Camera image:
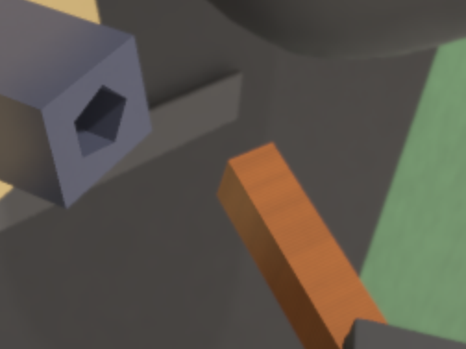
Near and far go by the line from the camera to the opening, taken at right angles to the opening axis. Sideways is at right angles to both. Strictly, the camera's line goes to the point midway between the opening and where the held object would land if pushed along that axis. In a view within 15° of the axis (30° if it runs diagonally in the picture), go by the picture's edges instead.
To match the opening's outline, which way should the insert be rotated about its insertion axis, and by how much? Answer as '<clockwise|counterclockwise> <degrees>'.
counterclockwise 15
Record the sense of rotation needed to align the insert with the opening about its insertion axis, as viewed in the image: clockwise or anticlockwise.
anticlockwise
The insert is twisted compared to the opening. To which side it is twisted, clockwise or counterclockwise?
Clockwise
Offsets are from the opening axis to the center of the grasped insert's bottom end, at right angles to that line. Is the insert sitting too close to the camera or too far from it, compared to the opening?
Too close
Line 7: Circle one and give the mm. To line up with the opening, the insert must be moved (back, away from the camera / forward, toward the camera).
Back, away from the camera, 4.9 mm
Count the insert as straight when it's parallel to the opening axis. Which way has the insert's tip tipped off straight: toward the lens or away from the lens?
Away from the lens, by 13°.
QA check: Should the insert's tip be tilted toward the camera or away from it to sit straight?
The tip should be tilted 13° toward the camera.
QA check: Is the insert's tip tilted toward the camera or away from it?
The tip is tilted 13° away from the camera.
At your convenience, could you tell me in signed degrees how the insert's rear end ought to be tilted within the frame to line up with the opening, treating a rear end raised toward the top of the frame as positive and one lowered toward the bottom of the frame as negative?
+30°
